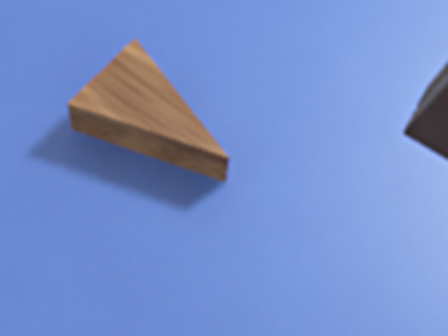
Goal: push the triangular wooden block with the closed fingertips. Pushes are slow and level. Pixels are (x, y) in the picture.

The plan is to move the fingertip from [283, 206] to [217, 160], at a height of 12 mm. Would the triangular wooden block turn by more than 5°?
No
